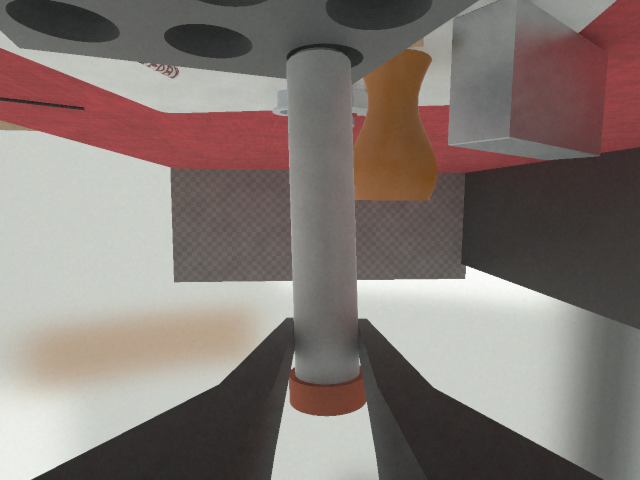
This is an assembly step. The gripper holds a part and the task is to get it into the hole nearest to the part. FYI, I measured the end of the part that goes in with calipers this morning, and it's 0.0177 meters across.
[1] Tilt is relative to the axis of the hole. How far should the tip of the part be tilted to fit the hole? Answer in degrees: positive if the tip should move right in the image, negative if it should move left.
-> +2°

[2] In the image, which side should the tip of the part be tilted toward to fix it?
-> Right

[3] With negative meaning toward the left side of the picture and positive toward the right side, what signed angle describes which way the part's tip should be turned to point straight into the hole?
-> +2°

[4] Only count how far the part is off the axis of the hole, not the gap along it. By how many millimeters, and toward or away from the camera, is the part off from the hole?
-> 2 mm toward the camera.

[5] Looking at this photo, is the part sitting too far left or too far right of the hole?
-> It's sitting too far left.

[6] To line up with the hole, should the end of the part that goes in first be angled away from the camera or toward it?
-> toward

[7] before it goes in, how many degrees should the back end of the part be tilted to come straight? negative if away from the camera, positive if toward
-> -6°
